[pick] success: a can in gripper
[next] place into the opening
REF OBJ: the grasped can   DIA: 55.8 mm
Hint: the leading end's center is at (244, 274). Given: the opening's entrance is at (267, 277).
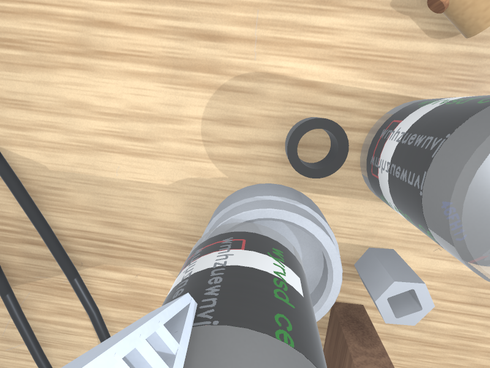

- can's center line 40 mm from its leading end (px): (235, 345)
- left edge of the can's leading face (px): (191, 270)
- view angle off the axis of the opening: 35°
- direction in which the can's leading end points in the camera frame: [0.09, -0.28, 0.96]

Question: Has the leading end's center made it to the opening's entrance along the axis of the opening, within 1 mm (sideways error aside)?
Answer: yes
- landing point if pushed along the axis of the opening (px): (244, 274)

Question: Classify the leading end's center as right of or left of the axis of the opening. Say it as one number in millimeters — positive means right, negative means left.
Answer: -10.9

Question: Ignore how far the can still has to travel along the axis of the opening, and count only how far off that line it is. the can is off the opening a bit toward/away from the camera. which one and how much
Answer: toward, 0.9 mm
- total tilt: 0°
